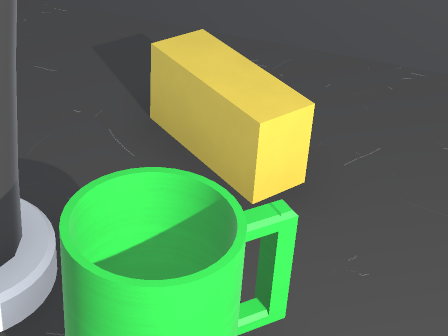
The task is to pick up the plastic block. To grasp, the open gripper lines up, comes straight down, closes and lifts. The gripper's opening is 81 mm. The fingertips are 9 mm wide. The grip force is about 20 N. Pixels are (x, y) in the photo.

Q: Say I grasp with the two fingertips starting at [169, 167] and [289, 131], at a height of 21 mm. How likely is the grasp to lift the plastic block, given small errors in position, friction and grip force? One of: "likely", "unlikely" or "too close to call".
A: likely
